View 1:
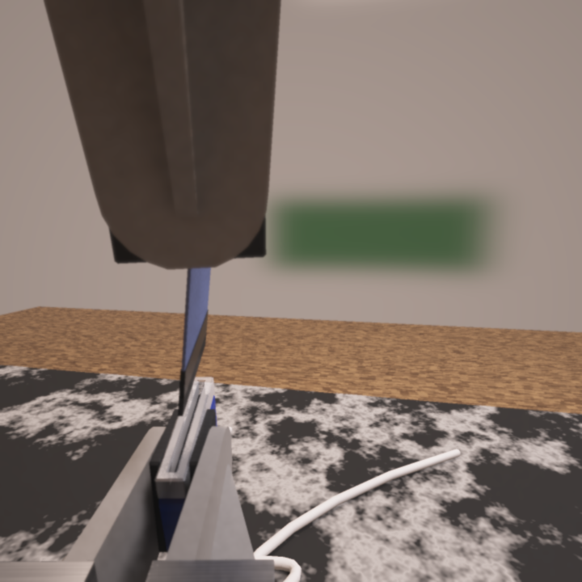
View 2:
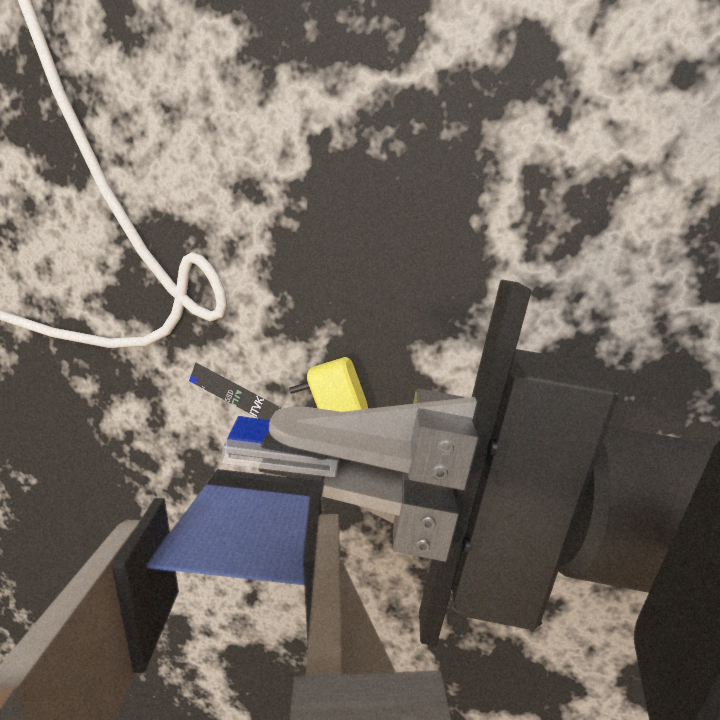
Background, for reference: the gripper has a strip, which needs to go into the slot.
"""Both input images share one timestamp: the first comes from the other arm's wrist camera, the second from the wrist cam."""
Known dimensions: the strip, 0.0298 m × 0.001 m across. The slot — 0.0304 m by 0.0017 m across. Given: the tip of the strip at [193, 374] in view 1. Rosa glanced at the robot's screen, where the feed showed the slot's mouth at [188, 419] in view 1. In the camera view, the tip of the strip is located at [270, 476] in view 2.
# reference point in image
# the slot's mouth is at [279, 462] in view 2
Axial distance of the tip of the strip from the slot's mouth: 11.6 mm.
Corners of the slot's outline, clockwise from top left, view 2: [229, 453], [330, 466], [329, 471], [228, 458]
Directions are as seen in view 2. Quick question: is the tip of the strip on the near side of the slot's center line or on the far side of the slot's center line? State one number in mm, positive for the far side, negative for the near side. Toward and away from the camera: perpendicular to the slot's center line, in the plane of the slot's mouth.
-1.7
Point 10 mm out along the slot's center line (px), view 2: [275, 480]
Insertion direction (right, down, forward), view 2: [-0.04, -0.31, 0.95]
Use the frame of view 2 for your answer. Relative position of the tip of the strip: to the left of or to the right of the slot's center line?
Left
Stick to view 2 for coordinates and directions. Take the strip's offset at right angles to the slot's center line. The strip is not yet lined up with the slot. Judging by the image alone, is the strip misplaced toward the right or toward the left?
Toward the left
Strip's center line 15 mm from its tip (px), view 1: [198, 314]
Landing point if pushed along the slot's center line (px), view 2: [276, 456]
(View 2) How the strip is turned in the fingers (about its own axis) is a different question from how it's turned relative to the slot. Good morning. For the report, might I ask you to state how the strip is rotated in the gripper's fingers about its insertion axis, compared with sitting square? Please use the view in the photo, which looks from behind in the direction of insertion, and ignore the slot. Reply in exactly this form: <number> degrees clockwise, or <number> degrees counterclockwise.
8 degrees clockwise
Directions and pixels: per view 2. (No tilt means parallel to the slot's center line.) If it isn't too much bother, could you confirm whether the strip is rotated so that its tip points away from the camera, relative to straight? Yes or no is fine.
Yes
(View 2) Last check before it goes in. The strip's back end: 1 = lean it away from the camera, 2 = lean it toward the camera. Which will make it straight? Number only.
1
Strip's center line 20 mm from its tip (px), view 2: [255, 510]
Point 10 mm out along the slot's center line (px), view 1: [184, 384]
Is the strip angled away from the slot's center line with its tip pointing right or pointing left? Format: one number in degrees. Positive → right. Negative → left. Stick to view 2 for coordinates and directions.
4
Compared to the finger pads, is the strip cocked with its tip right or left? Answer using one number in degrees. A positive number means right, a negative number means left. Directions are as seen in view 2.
2
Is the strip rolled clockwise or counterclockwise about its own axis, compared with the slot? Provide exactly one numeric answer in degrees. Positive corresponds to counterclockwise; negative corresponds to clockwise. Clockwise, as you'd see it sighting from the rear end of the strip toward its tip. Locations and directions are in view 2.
2
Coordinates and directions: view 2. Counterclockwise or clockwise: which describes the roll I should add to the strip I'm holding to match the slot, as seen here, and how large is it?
Clockwise, 2°.
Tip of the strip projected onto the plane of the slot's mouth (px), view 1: [198, 415]
